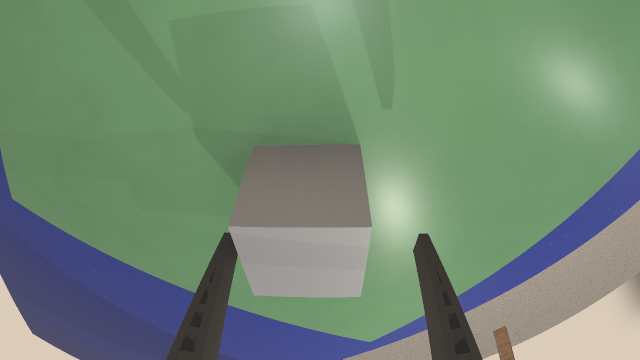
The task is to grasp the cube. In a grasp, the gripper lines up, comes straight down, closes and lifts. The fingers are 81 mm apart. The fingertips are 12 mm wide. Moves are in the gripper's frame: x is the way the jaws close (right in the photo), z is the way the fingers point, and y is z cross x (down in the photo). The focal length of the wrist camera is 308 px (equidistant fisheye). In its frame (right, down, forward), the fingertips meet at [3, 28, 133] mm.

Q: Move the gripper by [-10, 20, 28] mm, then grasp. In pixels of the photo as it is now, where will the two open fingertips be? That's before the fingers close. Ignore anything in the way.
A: [235, 224] and [381, 225]

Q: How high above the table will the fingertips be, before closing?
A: 16 mm

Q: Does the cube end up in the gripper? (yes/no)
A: yes
